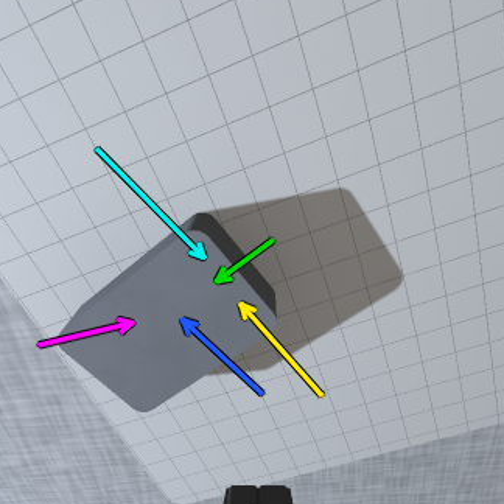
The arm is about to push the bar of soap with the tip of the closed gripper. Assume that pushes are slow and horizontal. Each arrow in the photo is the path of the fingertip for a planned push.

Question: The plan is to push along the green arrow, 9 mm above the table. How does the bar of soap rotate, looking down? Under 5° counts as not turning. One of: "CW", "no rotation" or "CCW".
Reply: no rotation
